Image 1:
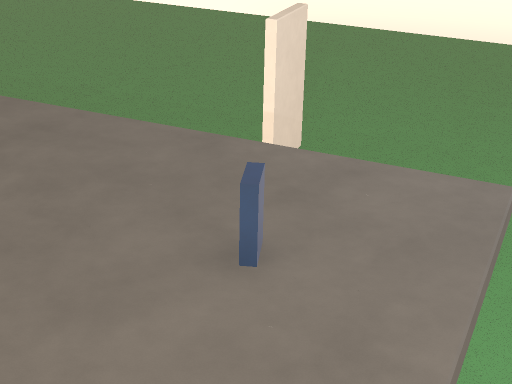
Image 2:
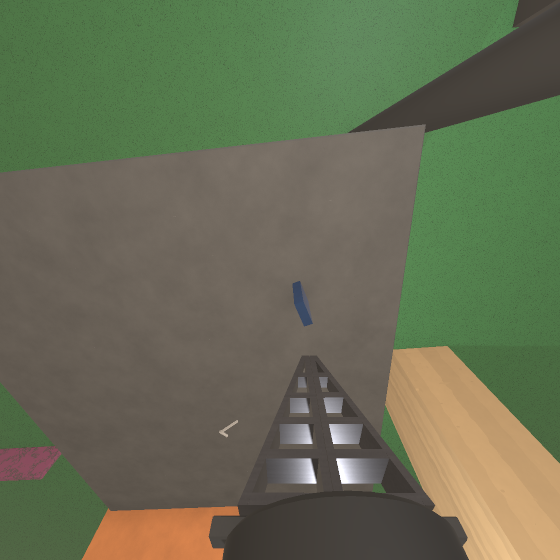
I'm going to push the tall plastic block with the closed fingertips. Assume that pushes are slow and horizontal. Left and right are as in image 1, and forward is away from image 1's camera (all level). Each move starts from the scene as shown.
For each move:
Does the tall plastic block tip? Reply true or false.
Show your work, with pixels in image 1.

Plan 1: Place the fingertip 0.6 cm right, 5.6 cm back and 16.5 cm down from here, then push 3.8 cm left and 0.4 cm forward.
Center of mass: (251, 214)
Path: (285, 210) to (231, 206)
The push is 3.6 cm up, and the edge of the base is 0.6 cm past the center of mass.
Tipping takes table friction over about 0.2, and most tables have more.
Answer: true

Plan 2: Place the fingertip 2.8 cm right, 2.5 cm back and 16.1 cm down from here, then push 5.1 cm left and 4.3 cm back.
Center of mass: (251, 214)
Path: (313, 188) to (242, 212)
The push is 4.0 cm up, and the edge of the base is 0.7 cm past the center of mass.
Tipping takes table friction over about 0.2, and most tables have more.
Answer: true
